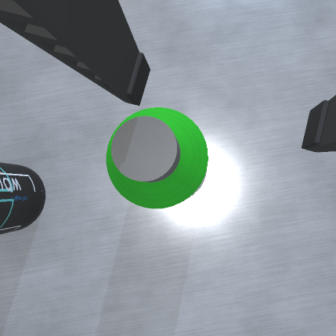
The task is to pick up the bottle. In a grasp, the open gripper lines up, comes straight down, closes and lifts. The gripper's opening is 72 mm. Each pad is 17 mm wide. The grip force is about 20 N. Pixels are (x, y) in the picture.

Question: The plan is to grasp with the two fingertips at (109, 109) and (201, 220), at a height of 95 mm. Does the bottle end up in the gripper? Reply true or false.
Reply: true
